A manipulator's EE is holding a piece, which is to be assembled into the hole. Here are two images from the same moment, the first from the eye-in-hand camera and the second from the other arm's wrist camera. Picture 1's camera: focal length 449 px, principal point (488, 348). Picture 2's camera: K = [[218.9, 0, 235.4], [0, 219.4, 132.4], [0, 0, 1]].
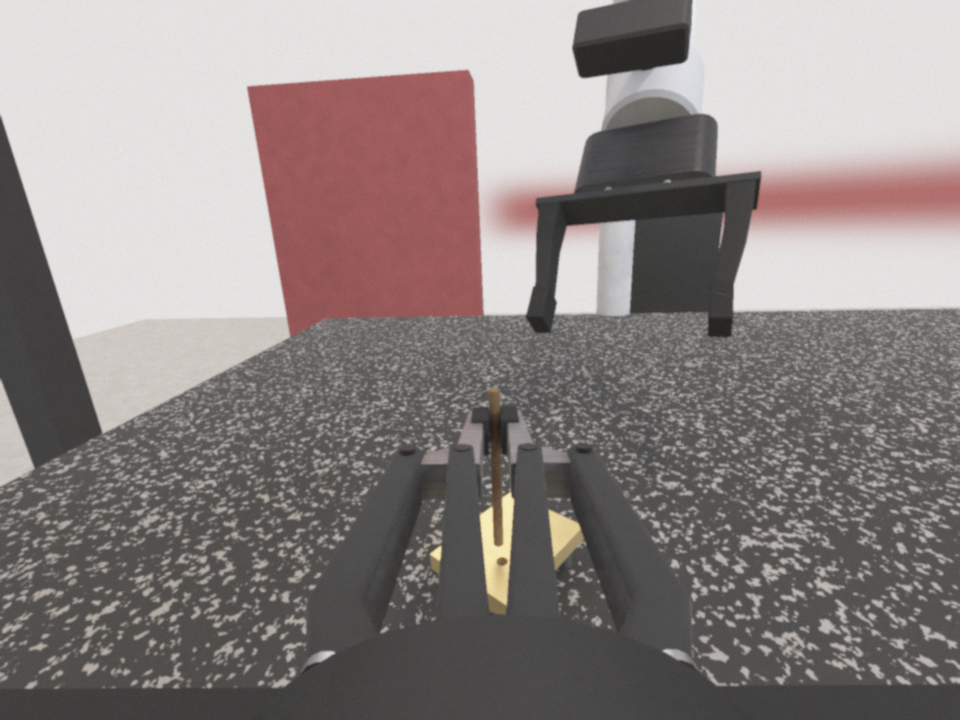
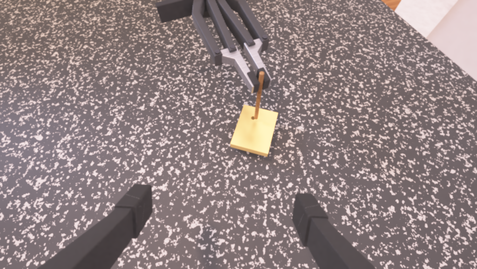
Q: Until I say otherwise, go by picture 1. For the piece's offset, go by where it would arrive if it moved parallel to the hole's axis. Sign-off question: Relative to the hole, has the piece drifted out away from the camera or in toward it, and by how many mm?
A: Out away from the camera, 4.2 mm
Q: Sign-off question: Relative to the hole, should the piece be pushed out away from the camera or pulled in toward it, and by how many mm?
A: In toward the camera, 4.2 mm
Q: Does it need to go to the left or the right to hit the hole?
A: right
